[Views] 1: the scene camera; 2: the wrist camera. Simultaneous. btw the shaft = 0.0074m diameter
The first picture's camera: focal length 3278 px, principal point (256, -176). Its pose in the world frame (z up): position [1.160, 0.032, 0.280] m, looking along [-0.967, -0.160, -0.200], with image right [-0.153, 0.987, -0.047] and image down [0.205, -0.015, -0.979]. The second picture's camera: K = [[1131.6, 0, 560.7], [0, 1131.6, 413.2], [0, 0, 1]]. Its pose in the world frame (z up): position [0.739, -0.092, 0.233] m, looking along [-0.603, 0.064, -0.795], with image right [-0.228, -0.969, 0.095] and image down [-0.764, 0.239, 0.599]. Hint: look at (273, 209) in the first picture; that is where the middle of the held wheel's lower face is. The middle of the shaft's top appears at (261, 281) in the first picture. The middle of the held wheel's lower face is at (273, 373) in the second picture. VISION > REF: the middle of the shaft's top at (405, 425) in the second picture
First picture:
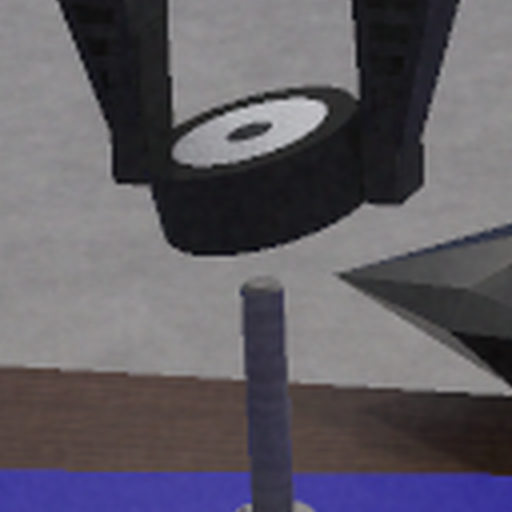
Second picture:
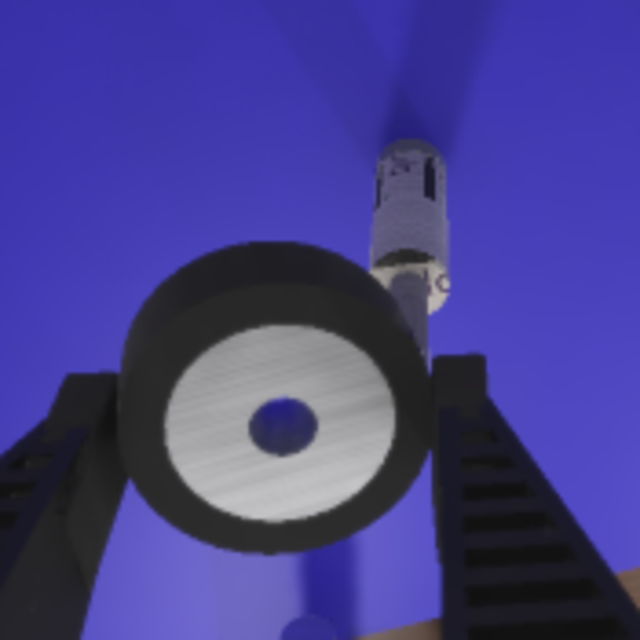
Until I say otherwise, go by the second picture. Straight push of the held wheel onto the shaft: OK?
Not yet. Tilt the held wheel's rear end 10° left and 9° to the far side, pivoting on its leading end. Move the held wheel 18.4 mm right and 23.5 mm to the far side. Then slide it straight on.
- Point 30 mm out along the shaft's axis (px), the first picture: (253, 112)
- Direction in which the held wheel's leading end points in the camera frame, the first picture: [0.28, 0.94, 0.22]
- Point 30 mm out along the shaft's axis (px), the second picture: (402, 562)
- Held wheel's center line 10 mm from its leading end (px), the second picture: (280, 412)
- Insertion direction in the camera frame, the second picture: [-0.10, -0.60, 0.79]
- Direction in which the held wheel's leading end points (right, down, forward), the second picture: [-0.29, -0.48, 0.83]
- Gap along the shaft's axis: 22.5 mm
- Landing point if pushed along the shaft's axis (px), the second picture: (290, 281)
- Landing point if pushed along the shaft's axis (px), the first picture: (279, 343)
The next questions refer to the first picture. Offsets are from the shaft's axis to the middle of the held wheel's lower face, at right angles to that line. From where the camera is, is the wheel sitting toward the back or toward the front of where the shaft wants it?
front
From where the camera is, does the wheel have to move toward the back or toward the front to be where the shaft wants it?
back
